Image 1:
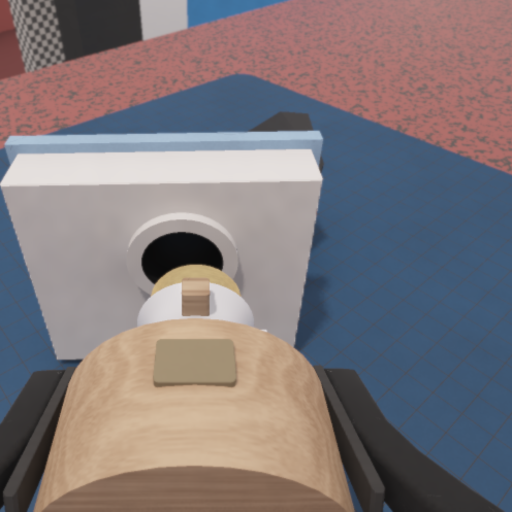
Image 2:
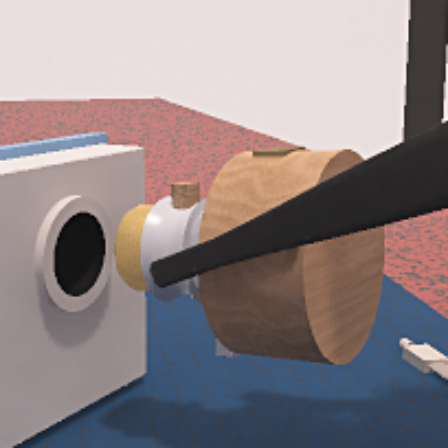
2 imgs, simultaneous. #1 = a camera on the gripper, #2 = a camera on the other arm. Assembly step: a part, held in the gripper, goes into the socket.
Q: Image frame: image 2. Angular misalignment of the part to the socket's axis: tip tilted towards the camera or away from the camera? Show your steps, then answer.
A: If it were straight, the part would be seen about 57° from end-on
It's seen about 56° from end-on
Its back end leans 57 - 56 = 1° towards the camera, so its tip points away from the camera
So: away
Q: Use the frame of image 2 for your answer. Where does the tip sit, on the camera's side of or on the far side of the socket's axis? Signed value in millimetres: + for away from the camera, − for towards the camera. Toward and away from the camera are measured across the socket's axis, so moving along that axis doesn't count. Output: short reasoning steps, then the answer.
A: Image 2: tip at (138,247), socket at (80,254)
Image 1: tip at (195,298), socket at (182,264)
Let g be the gap along the axis, d the offset away from image 2's camera, and s the offset downward in image 2
s ≈ -3.8 mm
In image 2 it looks 14.4 mm out along the axis: 0.8 g + 0.6 d + 0.01 s = 14.4
In image 1 it looks 3.6 mm across the axis (right is positive): 0.98 d - 0.22 s = 3.6
Solving: g = 15.9 mm, d = 2.8 mm
So: 2.8
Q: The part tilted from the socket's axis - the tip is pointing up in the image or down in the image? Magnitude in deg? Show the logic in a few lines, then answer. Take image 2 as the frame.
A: Tip at (138,247)
50 mm back along its center line: (319,256)
If it were straight, that would be at (320,273)
The difference has a component of 17.2 px up in the image
At about 4.39 px/mm, that's 17.2 / 4.39 = 3.9 mm
Its back end leans asin(3.9 / 50) = 4° that way, so its tip points down in the image
So: down, 4 degrees
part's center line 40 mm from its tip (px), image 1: (195,450)
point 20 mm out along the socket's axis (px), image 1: (180,319)
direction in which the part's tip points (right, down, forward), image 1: [-0.01, -0.56, 0.83]
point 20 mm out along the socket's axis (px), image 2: (143,263)
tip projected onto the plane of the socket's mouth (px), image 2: (88,240)
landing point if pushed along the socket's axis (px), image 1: (195,255)
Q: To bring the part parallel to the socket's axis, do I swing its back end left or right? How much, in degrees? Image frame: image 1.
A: 0 degrees
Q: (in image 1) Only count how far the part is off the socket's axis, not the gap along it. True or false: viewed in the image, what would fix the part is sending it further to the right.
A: False
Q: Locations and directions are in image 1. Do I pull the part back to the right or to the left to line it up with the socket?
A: left
